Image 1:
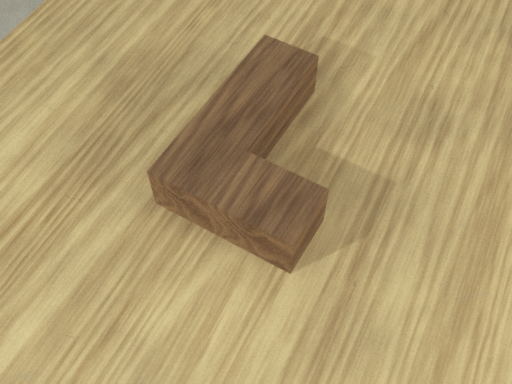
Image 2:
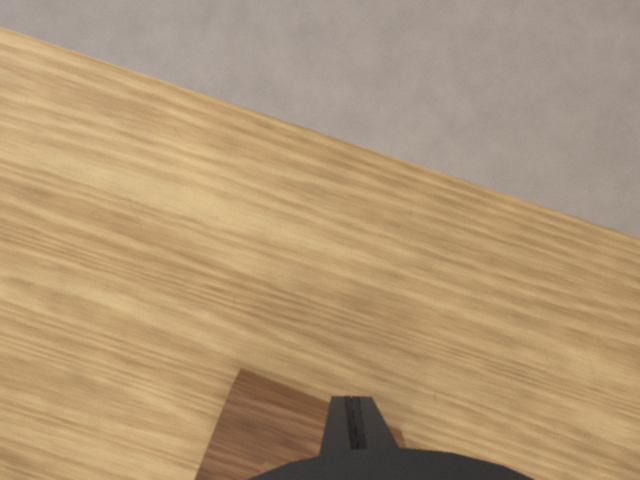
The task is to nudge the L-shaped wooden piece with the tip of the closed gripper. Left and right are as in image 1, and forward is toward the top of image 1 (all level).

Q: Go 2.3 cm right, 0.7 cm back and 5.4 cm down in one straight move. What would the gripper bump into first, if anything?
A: Nothing
